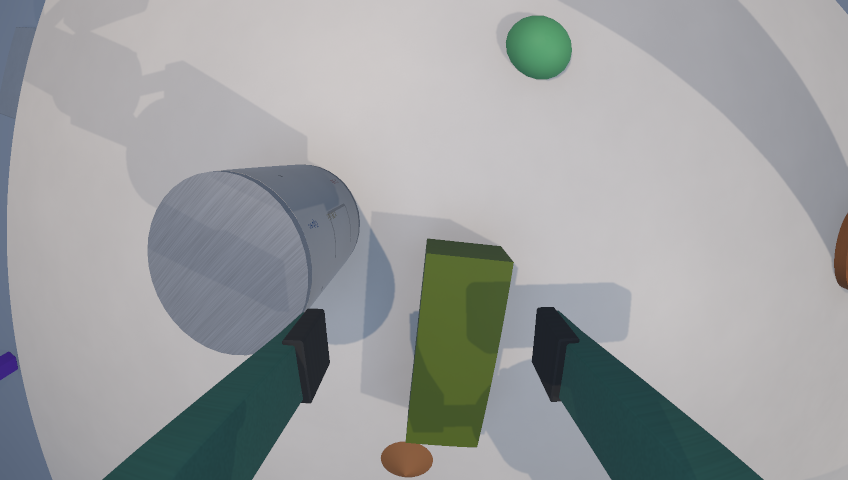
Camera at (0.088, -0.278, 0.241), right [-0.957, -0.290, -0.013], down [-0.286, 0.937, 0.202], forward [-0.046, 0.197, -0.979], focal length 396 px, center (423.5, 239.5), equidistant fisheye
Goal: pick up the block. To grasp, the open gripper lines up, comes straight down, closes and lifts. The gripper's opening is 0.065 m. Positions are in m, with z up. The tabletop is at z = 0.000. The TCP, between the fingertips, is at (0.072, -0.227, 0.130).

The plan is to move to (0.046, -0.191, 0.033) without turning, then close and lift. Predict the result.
It's held firmly, and lifts cleanly.
